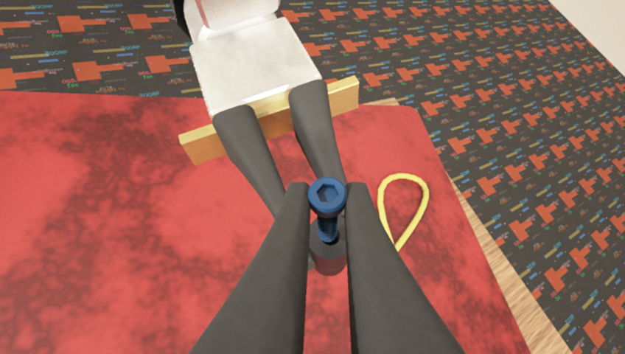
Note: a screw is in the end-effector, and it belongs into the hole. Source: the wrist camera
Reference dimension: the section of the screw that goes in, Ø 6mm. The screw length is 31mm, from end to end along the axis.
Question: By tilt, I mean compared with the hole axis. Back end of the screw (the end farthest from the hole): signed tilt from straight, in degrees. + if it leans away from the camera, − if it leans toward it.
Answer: 1.8°

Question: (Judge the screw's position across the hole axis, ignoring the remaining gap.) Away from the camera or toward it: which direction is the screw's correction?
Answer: Away from the camera.

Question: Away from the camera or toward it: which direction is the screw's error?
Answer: Toward the camera.

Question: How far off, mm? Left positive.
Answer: 1.0 mm

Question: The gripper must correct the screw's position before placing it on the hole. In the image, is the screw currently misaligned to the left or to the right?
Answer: To the left

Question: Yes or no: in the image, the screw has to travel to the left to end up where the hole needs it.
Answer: No
